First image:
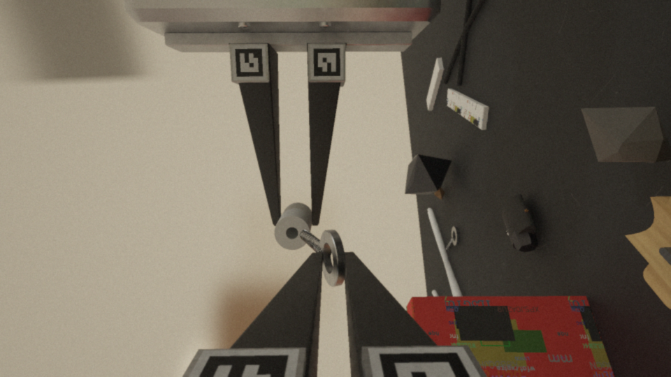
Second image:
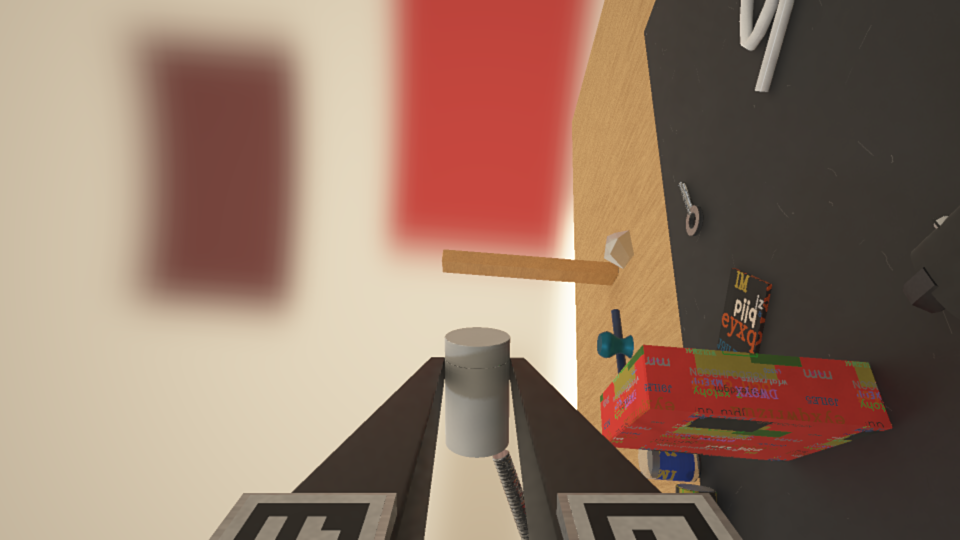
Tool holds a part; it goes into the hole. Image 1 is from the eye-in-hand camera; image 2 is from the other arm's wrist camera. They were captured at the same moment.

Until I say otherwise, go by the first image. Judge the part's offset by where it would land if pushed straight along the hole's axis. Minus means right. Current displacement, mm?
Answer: -5.8 mm
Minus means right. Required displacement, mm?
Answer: 5.8 mm
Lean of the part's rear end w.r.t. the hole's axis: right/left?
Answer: right
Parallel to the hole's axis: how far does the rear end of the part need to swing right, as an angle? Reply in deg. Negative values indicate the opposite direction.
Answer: -17
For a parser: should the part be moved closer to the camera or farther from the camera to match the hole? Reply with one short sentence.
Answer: It should be moved farther from the camera.
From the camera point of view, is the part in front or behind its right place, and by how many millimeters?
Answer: In front, 2.3 mm
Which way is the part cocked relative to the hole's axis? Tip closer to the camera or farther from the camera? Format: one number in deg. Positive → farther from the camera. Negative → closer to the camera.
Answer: +11
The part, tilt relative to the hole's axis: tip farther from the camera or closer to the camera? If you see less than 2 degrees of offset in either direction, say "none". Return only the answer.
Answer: farther
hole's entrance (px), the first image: [292, 233]
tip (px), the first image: [304, 234]
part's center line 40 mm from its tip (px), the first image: [333, 259]
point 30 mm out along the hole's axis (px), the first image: [283, 257]
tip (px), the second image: [500, 454]
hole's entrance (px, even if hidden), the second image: [477, 440]
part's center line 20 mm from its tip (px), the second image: [524, 522]
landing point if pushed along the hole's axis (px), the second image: [500, 441]
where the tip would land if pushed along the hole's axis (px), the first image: [305, 232]
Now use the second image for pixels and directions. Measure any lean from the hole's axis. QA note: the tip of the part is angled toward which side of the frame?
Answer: Left
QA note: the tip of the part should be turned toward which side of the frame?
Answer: Right
